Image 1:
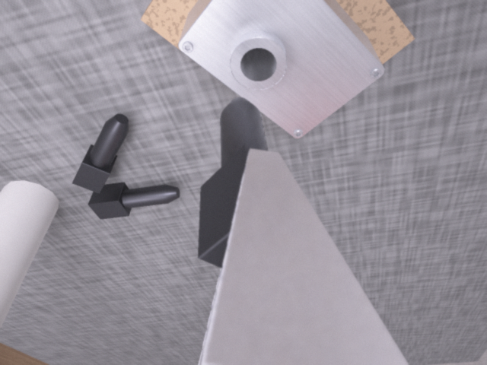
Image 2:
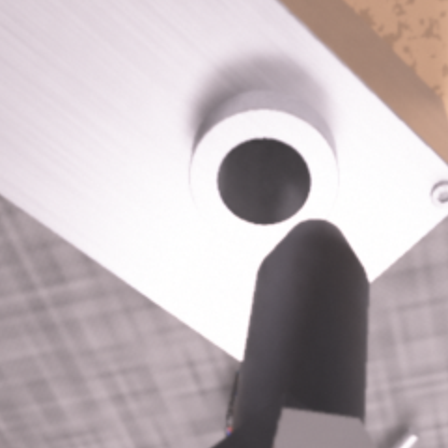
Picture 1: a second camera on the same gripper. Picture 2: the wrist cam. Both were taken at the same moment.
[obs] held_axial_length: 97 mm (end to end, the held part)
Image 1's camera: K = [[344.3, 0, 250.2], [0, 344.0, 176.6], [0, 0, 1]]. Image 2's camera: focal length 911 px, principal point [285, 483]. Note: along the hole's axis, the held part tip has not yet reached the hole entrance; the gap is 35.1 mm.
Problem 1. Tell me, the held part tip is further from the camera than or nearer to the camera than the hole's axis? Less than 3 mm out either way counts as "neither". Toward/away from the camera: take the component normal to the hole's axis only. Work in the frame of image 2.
nearer

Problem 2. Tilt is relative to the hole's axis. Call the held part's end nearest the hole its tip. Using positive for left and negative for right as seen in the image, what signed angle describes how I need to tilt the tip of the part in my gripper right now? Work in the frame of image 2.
5°

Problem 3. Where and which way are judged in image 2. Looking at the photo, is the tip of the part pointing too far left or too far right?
It's pointing too far right.

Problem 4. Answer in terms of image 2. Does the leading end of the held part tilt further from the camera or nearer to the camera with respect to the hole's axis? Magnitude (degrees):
4 degrees nearer

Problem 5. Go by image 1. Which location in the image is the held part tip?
[239, 107]

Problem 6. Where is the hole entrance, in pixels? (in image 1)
[258, 65]

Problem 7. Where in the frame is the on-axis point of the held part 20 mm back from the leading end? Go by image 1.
[241, 127]

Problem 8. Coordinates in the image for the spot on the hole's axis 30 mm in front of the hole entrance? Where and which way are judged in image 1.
[259, 92]

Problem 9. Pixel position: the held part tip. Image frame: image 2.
[316, 243]

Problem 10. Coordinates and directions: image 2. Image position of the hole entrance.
[264, 183]

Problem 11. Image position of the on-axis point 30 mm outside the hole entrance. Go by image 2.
[262, 255]

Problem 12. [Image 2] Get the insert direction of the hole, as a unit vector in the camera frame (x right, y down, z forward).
[0.00, -0.72, 0.69]

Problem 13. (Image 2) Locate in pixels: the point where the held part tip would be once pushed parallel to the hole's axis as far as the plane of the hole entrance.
[311, 158]

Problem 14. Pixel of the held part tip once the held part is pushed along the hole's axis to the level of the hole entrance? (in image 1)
[240, 74]

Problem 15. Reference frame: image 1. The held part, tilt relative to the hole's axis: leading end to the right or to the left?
left
